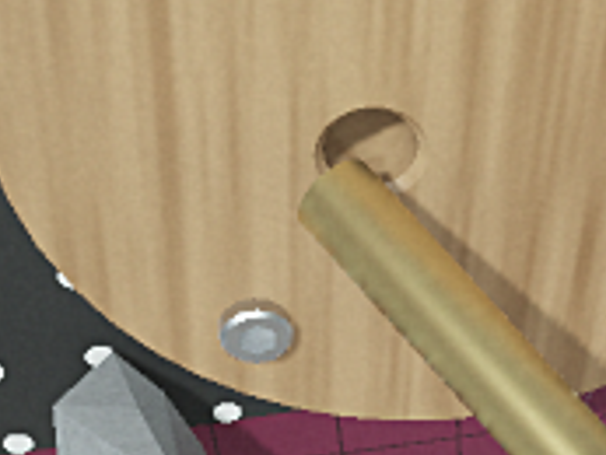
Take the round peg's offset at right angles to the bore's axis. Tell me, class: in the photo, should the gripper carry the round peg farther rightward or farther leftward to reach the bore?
It should carry it farther rightward.
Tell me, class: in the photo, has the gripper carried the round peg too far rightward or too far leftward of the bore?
It has carried it too far leftward.
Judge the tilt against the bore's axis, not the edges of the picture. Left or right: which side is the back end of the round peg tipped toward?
Right
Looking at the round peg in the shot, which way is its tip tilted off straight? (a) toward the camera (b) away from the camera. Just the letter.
a
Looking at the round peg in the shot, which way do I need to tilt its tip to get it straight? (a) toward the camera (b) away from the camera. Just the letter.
b
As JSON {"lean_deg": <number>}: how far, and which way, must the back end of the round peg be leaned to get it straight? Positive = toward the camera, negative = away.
{"lean_deg": 19}
